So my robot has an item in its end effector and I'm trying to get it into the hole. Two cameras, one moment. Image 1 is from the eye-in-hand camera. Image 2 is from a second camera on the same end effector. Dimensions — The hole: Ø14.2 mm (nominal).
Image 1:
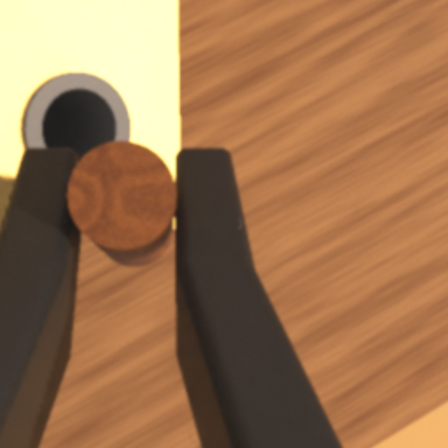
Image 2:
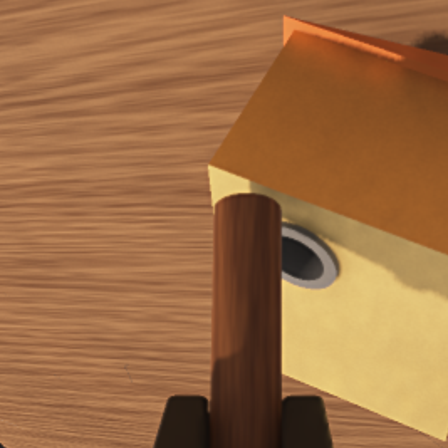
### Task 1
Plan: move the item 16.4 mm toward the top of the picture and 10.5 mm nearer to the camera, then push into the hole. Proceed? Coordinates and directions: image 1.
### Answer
No. Tilt the item's back end 5° toward the bottom of the picture and 26° further from the camera, pivoting on its tip. Then make that move, and push it straight in.
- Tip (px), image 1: x=134, y=228
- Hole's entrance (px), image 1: x=79, y=128
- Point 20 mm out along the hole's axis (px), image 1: x=126, y=130
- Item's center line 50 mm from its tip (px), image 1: x=126, y=206
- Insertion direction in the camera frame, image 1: [-0.43, -0.07, 0.90]
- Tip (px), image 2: x=247, y=210
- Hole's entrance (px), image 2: x=294, y=258
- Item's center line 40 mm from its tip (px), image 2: x=246, y=399
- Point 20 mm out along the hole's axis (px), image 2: x=253, y=330
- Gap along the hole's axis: 4.7 mm
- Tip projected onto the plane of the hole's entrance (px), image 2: x=257, y=193
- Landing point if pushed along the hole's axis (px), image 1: x=123, y=226
